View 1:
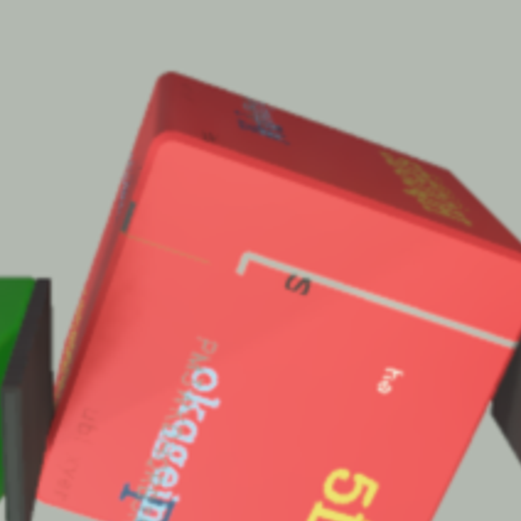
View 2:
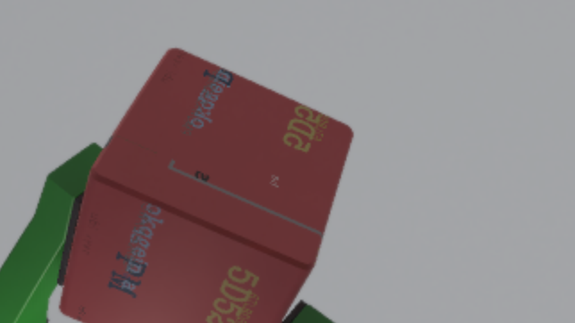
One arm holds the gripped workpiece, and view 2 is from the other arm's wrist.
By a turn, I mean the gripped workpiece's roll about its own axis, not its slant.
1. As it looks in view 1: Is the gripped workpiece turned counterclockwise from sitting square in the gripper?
No

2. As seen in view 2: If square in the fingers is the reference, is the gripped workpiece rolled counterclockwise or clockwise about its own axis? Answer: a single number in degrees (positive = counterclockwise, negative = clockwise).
19

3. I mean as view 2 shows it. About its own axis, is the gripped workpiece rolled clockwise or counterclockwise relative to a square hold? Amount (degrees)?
19 degrees counterclockwise
